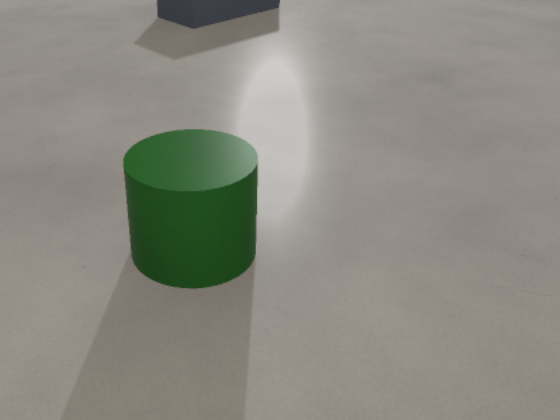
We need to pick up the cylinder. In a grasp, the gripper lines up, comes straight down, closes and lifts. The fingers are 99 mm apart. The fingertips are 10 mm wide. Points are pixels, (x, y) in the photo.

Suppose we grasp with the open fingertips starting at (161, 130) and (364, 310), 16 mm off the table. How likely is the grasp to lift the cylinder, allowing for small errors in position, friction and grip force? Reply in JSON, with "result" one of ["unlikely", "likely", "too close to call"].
{"result": "too close to call"}
